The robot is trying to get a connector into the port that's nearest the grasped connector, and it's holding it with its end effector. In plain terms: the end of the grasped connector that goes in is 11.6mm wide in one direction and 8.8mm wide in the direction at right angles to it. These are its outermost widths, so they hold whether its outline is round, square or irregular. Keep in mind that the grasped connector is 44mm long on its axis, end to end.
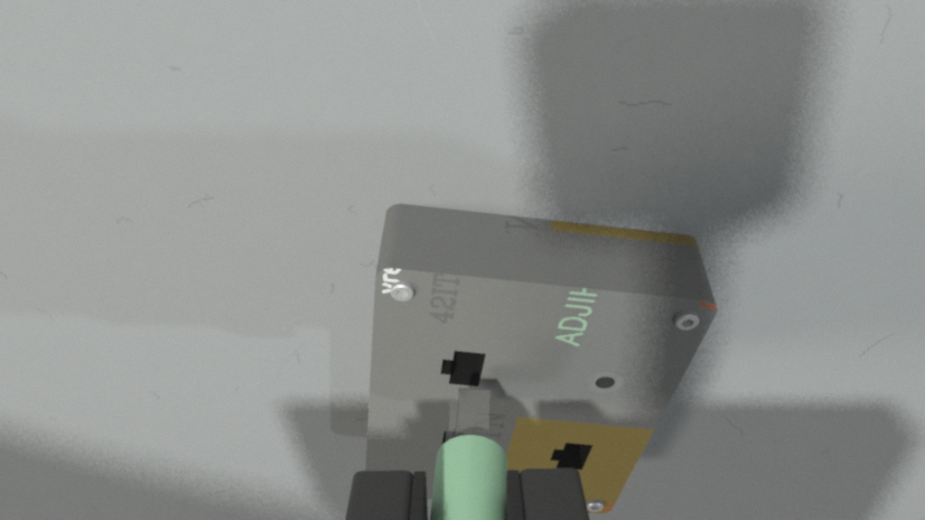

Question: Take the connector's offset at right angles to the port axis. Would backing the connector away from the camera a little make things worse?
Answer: Yes
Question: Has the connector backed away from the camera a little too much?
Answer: Yes
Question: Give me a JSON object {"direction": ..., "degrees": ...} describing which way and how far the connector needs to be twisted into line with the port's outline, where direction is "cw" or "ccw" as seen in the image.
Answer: {"direction": "cw", "degrees": 8}
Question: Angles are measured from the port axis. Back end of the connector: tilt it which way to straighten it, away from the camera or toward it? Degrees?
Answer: Away from the camera, 12°
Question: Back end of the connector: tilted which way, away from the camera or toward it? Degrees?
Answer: Toward the camera, 12°
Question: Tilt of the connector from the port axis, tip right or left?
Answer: Right
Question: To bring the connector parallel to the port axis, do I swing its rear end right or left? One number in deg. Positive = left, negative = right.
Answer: -2
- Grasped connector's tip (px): [474, 409]
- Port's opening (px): [466, 369]
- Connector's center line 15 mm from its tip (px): [471, 461]
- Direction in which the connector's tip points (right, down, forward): [0.06, -0.53, 0.85]
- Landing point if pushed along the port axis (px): [475, 380]
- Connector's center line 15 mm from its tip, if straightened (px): [473, 470]
